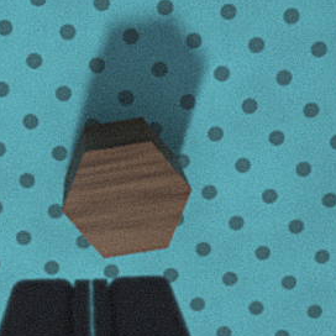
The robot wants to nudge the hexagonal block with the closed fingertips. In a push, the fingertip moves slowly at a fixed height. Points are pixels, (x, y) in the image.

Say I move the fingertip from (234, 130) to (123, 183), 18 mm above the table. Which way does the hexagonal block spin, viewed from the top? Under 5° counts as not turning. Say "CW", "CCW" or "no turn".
no turn
